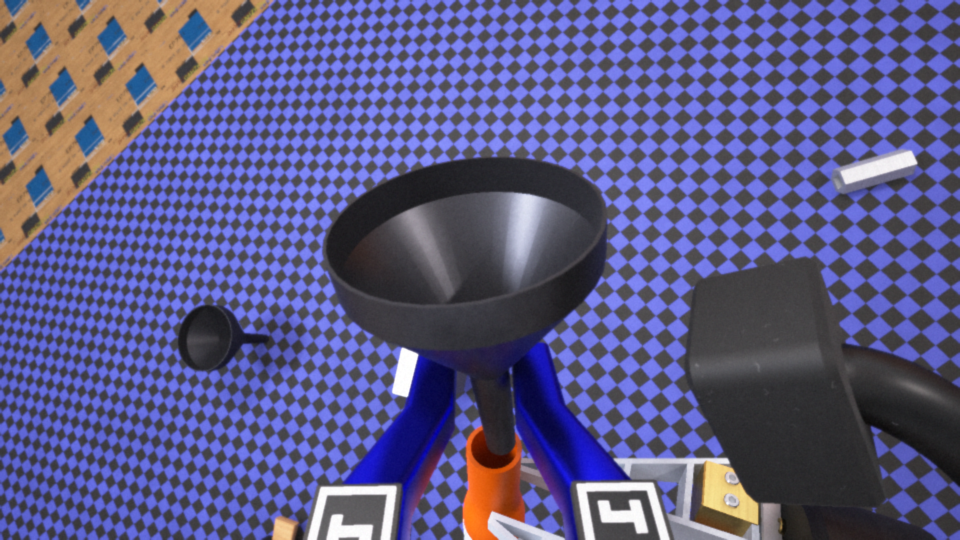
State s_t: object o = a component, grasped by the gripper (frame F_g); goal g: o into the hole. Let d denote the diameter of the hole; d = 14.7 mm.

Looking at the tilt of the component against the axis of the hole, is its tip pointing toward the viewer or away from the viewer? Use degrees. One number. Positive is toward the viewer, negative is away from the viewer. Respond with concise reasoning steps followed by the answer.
Tip at x=501, y=441
50 mm back along its center line: x=480, y=321
If it were straight, that would be at x=503, y=327
The difference has a component of 6.1 px away from the viewer
At about 2.88 px/mm, that's 6.1 / 2.88 = 2.1 mm
Its back end leans asin(2.1 / 50) = 2° that way, so its tip points toward the viewer
=> 2

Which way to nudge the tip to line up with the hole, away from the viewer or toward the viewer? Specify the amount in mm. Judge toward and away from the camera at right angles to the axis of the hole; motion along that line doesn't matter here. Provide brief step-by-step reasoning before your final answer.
Tip at x=501, y=441, hole at x=494, y=447
Gap along the axis ≈ 4.9 mm
Pushed straight in, it lands at x=501, y=450
Its miss has a component of 3.4 px toward the viewer
Scale that way ≈ 2.87 px/mm
Offset = 3.4 / 2.87 = 1.2 mm
=> away, 1.2 mm

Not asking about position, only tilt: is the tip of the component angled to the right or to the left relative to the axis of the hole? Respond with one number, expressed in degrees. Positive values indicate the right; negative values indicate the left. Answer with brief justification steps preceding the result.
Tip at x=501, y=441
50 mm back along its center line: x=480, y=321
If it were straight, that would be at x=503, y=327
The difference has a component of 22.6 px to the left
At about 4.04 px/mm, that's 22.6 / 4.04 = 5.6 mm
Its back end leans asin(5.6 / 50) = 6° that way, so its tip points to the right
=> 6

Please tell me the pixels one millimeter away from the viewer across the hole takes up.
2.9

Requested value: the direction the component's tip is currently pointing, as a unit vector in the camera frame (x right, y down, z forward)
[0.13, 0.80, 0.58]

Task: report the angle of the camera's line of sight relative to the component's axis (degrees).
35°

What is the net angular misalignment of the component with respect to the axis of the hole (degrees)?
7°
